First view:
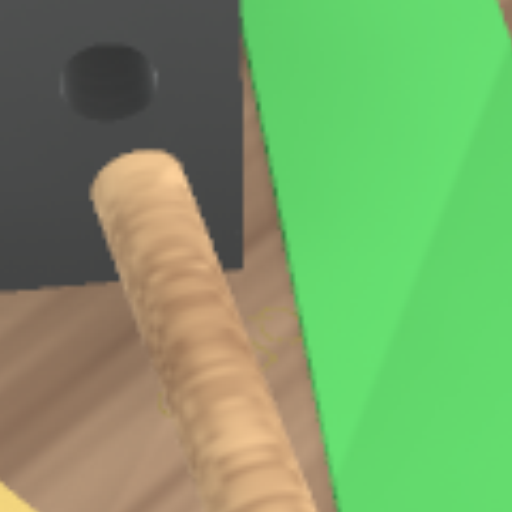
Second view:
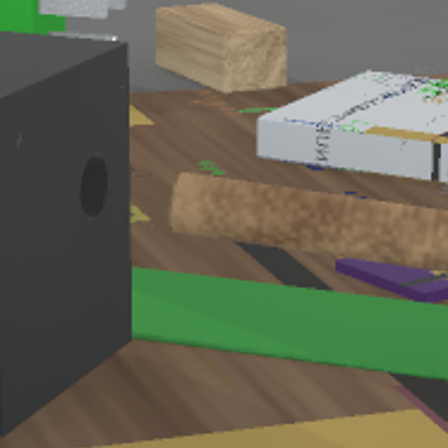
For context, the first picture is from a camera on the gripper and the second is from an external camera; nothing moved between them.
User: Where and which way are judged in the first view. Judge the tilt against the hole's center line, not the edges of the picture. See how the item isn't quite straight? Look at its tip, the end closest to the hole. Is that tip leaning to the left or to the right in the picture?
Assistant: Left
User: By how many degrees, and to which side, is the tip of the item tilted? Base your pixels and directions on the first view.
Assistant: 11° to the left
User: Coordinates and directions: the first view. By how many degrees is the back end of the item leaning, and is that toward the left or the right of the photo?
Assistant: 11°, toward the right.
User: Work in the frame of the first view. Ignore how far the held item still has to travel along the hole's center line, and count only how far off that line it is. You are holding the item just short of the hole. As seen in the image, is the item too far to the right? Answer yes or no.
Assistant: Yes
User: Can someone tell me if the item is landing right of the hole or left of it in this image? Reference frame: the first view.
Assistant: It's landing right of it.
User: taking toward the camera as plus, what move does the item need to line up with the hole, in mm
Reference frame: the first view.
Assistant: +1.3 mm
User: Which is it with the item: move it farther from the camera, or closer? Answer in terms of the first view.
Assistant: Move it closer to the camera, 1.3 mm.
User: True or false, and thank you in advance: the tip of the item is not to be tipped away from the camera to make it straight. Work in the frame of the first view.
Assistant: False
